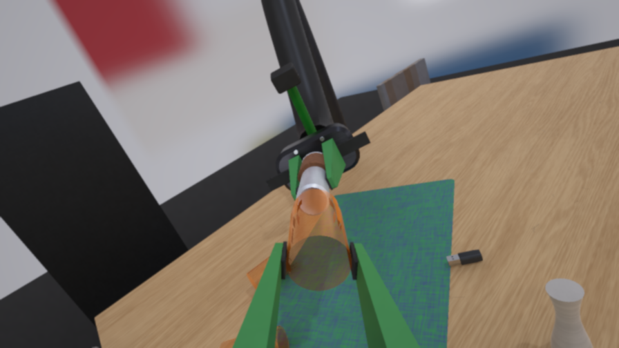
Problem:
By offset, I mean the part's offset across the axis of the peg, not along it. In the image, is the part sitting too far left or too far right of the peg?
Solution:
Right
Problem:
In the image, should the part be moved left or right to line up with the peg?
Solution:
Left
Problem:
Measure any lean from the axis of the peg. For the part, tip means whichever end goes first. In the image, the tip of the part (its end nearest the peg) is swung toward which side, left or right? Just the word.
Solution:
left
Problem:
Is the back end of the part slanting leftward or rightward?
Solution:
It slants rightward.
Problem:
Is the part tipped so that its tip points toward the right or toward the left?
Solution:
Its tip points toward the left.
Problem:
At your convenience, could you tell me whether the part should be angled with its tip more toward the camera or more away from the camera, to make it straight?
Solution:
Away
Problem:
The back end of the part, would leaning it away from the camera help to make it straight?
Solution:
No
